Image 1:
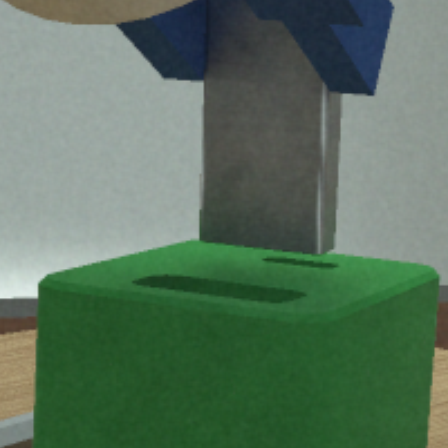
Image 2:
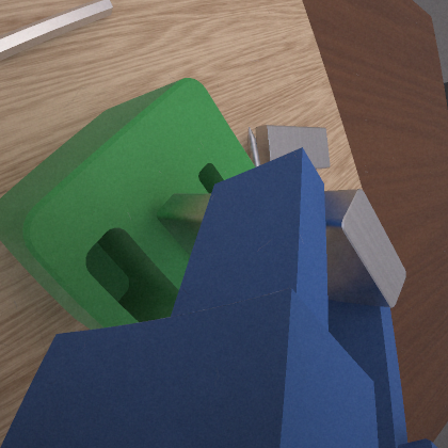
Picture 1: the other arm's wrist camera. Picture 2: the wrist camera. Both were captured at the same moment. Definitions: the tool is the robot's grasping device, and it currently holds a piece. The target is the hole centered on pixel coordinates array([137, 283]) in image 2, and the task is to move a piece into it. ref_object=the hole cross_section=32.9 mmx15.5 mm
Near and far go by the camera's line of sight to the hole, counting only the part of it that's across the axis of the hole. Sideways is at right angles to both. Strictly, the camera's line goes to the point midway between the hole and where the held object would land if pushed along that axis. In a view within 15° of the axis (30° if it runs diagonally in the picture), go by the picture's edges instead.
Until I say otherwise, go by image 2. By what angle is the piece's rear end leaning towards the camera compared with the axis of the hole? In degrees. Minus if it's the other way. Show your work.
Leading end at (193, 237)
50 mm back along its center line: (345, 251)
If it were straight, that would be at (349, 244)
The difference has a component of 2.9 px towards the camera
At about 2.66 px/mm, that's 2.9 / 2.66 = 1.1 mm
Its rear end leans asin(1.1 / 50) = 1° that way, so its leading end points away from the camera
So: 1

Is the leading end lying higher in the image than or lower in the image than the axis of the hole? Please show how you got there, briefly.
Leading end at (193, 237), hole at (137, 283)
Gap along the axis ≈ 6.3 mm
Pushed straight in, it lands at (180, 235)
Its miss has a component of 55.1 px up in the image
Scale that way ≈ 3.48 px/mm
Offset = 55.1 / 3.48 = 15.8 mm
So: Higher

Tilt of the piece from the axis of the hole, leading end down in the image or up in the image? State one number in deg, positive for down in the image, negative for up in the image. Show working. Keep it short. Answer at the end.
Leading end at (193, 237)
50 mm back along its center line: (345, 251)
If it were straight, that would be at (349, 244)
The difference has a component of 7.6 px down in the image
At about 4.99 px/mm, that's 7.6 / 4.99 = 1.5 mm
Its rear end leans asin(1.5 / 50) = 2° that way, so its leading end points up in the image
So: -2

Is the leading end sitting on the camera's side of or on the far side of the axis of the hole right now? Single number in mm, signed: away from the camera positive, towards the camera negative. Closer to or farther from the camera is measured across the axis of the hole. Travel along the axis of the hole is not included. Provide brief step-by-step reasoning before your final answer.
Image 2: leading end at (193, 237), hole at (137, 283)
Image 1: leading end at (266, 245), hole at (219, 288)
Let g be the gap along the axis, d the offset away from image 2's camera, and s the offset downward in image 2
s ≈ -15.9 mm
In image 2 it looks 11.2 mm out along the axis: 0.51 g + 0.85 d + 0.12 s = 11.2
In image 1 it looks 9.2 mm out along the axis: 0.98 g + 0.03 d - 0.17 s = 9.2
Solving: g = 6.3 mm, d = 11.7 mm
So: 11.7
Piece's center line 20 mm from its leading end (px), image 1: (270, 146)
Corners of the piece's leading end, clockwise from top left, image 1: (196, 241), (215, 234), (336, 248), (320, 255)
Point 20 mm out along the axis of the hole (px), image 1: (224, 184)
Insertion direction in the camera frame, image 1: [-0.06, 0.99, 0.16]
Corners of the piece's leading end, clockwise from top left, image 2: (175, 191), (227, 255), (210, 279), (153, 214)
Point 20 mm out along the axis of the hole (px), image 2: (179, 296)
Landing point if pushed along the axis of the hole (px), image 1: (264, 275)

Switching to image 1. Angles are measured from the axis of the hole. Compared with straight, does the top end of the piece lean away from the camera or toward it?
toward

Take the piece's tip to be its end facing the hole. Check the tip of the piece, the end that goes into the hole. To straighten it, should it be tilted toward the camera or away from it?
Toward the camera
